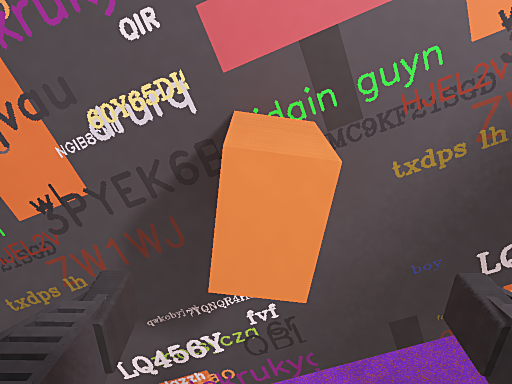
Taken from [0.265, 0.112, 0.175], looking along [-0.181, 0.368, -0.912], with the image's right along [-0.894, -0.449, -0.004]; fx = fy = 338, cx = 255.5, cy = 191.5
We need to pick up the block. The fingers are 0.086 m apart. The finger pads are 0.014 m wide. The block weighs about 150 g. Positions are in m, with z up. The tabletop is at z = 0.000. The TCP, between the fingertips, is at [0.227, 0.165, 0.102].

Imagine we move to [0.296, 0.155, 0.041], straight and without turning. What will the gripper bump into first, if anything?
The block

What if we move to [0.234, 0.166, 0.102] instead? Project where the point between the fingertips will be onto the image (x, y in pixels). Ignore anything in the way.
[270, 288]

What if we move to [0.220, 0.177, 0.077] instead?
[288, 278]

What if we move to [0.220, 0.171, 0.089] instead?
[299, 290]

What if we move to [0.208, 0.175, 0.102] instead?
[331, 342]

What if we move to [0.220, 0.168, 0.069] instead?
[297, 246]

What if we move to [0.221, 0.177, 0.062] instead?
[281, 252]
